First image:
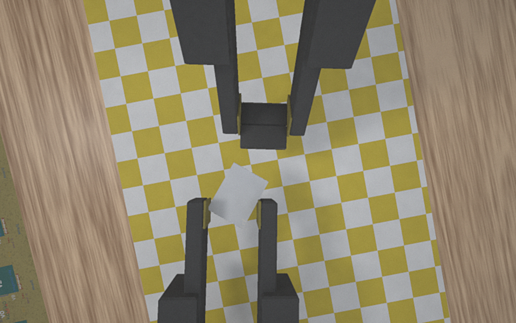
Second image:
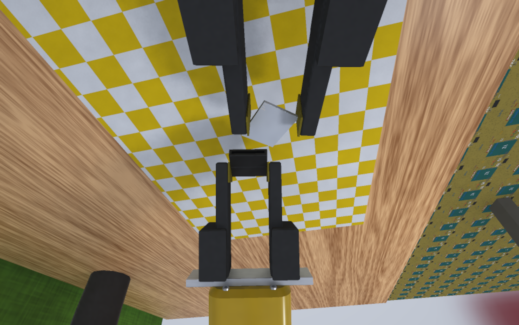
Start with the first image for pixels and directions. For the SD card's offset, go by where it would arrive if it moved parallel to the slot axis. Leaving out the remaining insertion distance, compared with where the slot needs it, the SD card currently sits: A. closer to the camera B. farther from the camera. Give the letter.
A
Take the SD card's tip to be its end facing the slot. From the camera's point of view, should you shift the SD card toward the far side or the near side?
The far side
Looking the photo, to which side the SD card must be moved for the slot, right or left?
Right
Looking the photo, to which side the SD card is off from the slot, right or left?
Left
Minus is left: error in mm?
-6.9 mm
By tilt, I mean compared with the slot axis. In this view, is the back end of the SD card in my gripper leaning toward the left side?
Yes
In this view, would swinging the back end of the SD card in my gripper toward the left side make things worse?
Yes
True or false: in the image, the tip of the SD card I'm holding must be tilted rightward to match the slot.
False
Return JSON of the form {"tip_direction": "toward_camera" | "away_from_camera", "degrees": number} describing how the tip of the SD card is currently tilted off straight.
{"tip_direction": "away_from_camera", "degrees": 2}
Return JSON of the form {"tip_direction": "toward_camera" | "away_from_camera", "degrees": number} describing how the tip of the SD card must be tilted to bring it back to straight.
{"tip_direction": "toward_camera", "degrees": 2}
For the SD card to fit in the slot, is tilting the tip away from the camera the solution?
No
